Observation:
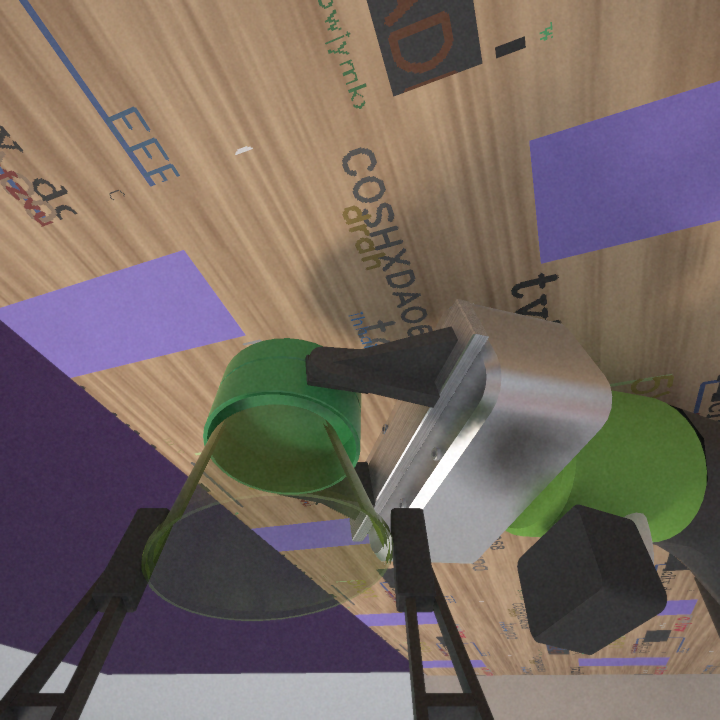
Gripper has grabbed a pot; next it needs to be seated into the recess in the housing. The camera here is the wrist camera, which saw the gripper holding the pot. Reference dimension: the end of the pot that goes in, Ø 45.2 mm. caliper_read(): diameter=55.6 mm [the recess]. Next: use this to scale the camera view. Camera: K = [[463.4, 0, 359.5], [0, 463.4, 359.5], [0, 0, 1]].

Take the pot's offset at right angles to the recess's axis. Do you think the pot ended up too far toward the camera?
Yes
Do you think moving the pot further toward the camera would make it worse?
Yes
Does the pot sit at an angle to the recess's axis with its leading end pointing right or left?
Left
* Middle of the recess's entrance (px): (282, 448)
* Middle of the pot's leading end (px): (275, 451)
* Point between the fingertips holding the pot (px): (281, 516)
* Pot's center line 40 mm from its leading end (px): (273, 561)
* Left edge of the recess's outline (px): (207, 436)
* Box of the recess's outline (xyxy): [207, 394, 355, 492]
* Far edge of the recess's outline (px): (273, 491)
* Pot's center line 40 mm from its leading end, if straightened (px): (252, 562)
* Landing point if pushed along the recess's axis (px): (279, 431)
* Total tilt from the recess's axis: 8°
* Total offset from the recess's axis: 9.5 mm
